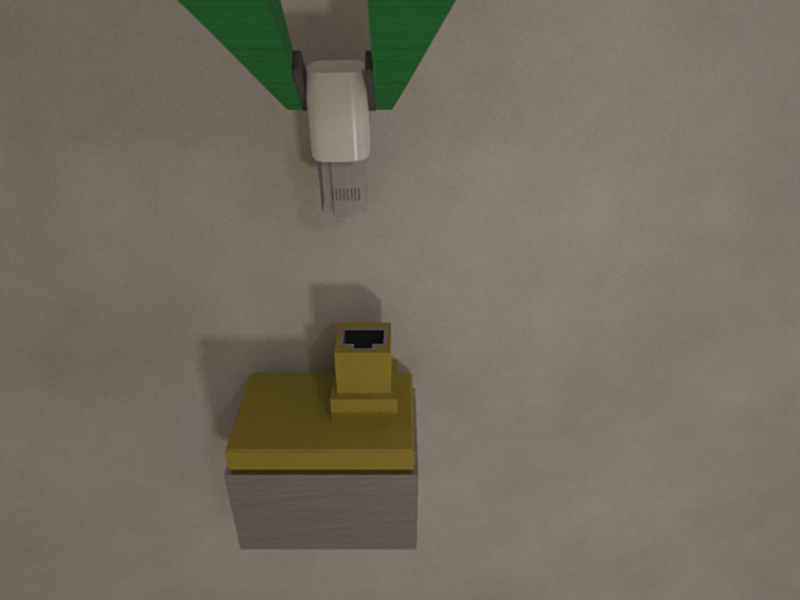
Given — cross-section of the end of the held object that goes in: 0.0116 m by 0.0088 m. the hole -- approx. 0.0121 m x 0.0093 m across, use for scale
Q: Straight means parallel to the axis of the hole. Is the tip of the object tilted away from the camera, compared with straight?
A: Yes

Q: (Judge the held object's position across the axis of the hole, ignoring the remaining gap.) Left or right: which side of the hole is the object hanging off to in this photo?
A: left

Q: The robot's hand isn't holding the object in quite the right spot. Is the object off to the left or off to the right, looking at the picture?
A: It's off to the left.
